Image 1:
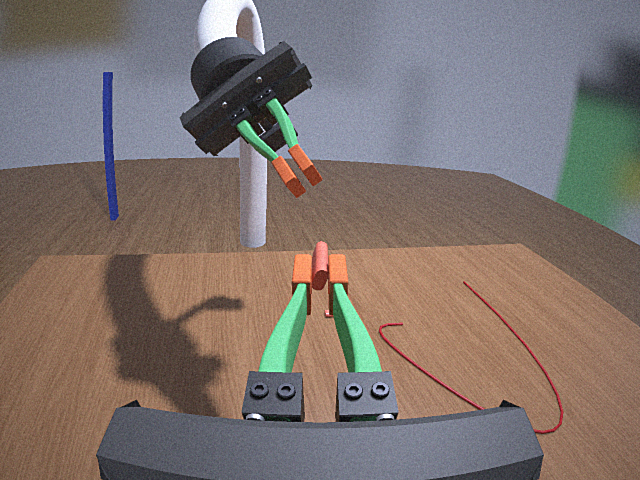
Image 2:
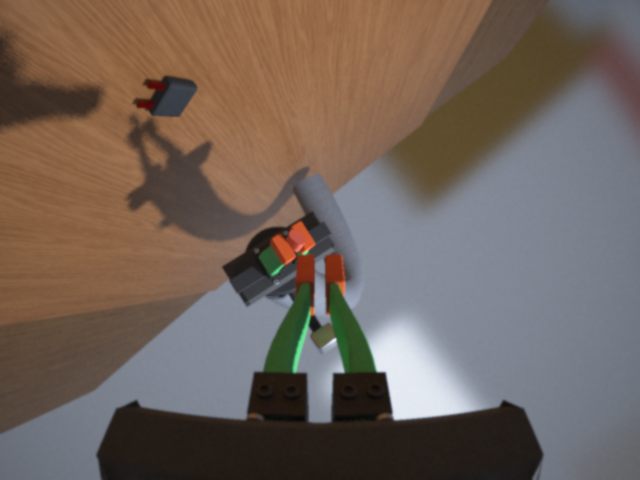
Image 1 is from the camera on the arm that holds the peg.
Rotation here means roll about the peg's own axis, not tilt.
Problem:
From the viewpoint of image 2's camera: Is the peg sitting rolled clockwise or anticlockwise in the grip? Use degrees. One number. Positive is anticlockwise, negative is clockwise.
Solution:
18.6
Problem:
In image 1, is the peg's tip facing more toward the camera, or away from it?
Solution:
away
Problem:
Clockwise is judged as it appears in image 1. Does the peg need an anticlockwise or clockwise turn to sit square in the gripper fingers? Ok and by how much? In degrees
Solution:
anticlockwise, 18.6°
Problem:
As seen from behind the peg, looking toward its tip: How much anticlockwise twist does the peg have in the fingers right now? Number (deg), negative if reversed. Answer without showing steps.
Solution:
-18.6
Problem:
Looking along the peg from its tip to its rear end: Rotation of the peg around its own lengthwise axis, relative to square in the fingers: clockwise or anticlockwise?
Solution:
anticlockwise
